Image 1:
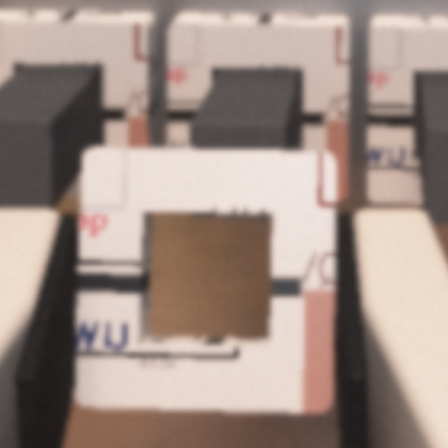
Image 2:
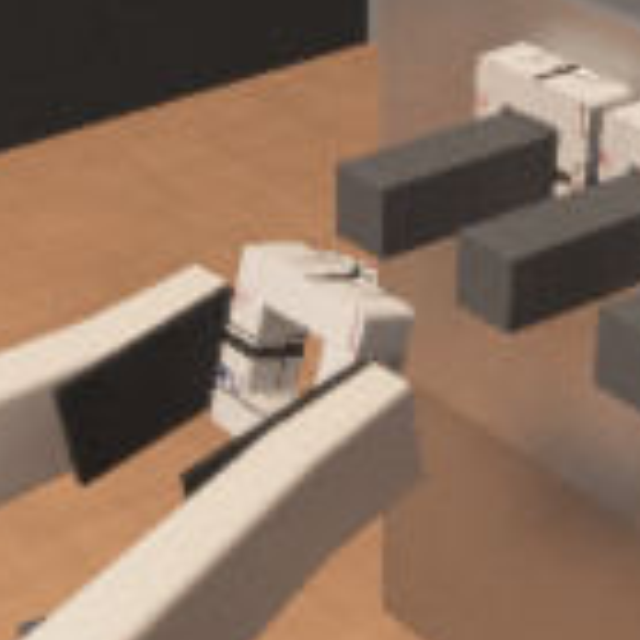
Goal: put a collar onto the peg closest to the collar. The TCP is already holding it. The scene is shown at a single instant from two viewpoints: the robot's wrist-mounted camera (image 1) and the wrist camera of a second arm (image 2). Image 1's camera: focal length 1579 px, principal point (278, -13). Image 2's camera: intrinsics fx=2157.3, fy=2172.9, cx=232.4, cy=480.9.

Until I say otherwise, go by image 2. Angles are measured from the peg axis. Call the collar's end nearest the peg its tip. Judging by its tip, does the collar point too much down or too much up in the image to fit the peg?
down

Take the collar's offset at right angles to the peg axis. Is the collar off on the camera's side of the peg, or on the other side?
the other side

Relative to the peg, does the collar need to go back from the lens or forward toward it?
Forward toward the lens, 2.7 mm.

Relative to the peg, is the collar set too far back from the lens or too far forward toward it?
Too far back from the lens, 2.7 mm.

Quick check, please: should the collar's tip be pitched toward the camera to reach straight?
Yes

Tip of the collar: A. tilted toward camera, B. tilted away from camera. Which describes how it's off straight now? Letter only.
B

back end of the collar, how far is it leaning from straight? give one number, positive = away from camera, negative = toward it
-10.1°

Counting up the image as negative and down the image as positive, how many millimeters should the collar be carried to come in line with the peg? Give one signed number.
-3.6 mm

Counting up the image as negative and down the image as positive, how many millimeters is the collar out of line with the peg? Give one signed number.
+3.6 mm

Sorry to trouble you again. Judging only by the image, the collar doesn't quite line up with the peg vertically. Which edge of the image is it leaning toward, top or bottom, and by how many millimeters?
Bottom, 3.6 mm
